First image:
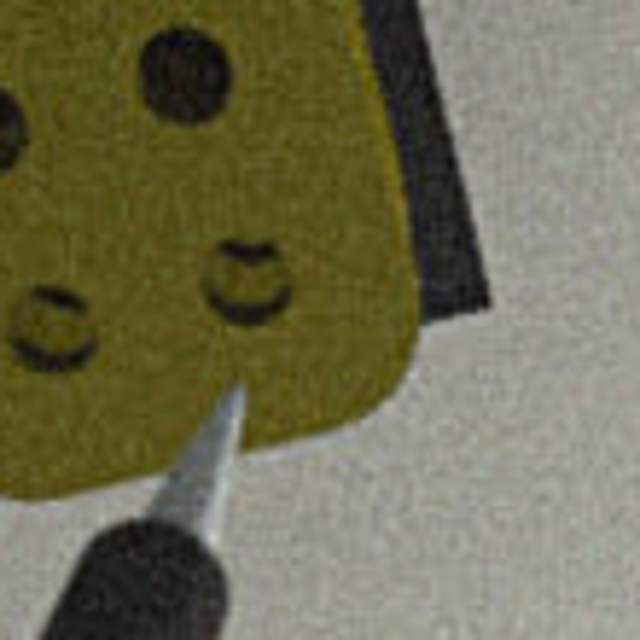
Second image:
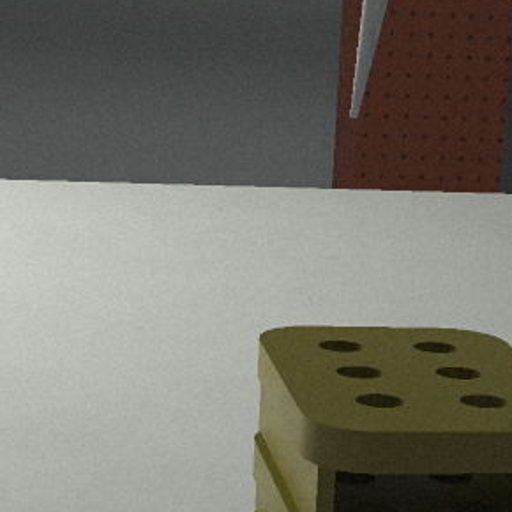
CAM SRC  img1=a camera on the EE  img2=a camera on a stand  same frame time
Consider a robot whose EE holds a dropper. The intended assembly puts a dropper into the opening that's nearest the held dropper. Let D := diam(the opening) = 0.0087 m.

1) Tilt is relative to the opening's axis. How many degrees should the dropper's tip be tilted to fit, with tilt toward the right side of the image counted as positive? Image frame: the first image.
-7°
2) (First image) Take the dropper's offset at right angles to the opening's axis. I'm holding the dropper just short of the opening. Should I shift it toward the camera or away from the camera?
I should shift it away from the camera.
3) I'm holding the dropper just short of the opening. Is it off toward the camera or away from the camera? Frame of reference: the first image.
It's off toward the camera.
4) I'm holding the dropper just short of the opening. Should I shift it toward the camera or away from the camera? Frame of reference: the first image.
I should shift it away from the camera.
